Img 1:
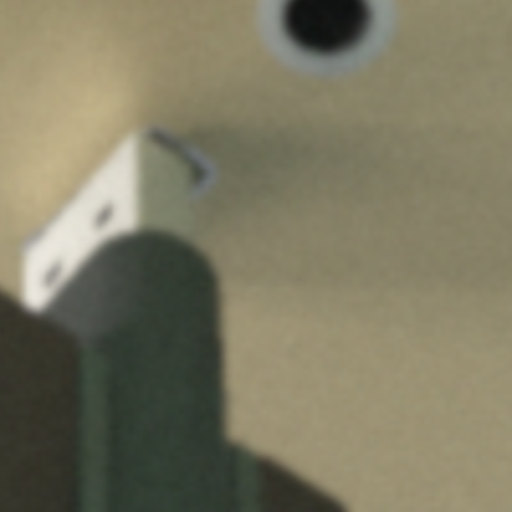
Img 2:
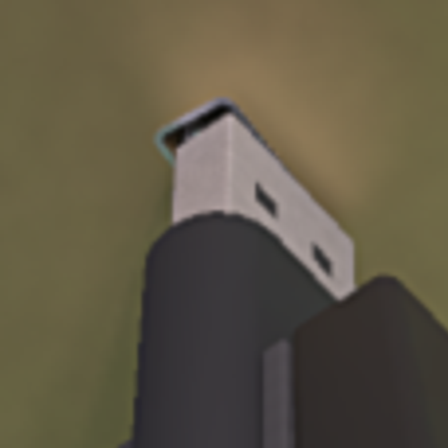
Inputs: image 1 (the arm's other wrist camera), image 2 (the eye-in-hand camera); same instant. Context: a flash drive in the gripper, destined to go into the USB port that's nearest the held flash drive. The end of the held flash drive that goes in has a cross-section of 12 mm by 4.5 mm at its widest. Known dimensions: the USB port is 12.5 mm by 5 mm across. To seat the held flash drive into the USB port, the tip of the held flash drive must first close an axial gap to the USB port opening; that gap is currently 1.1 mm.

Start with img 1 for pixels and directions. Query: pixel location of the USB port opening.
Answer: (119, 211)

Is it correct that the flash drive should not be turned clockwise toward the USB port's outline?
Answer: No

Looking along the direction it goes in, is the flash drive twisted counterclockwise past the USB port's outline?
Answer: Yes.

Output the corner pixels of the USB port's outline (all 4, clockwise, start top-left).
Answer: (26, 249), (154, 127), (213, 172), (84, 293)

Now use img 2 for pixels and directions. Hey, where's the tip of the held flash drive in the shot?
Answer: (264, 195)

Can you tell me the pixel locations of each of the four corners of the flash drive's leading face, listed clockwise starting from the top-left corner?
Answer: (173, 149), (230, 110), (354, 241), (297, 279)

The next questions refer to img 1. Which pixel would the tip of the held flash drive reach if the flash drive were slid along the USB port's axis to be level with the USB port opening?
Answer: (108, 199)

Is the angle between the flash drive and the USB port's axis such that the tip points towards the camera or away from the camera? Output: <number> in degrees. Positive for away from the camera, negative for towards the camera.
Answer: 0

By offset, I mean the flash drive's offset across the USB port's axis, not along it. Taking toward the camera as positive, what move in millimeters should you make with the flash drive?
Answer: -1 mm

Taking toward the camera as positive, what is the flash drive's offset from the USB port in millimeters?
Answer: 1 mm

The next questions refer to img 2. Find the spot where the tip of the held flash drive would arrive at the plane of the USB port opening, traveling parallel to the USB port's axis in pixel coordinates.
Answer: (264, 185)

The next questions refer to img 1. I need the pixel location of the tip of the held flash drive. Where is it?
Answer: (108, 210)

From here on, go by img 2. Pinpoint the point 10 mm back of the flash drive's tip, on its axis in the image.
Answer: (264, 293)

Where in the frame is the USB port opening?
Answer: (248, 190)
